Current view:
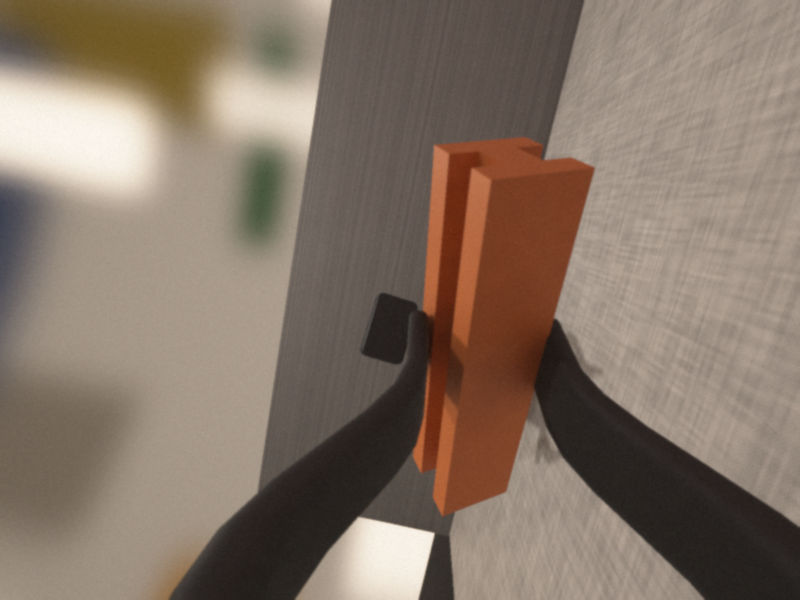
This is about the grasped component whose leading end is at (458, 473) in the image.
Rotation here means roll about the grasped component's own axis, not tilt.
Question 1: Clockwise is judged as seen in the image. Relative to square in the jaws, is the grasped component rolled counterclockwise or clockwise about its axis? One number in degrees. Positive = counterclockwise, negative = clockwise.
+25.2
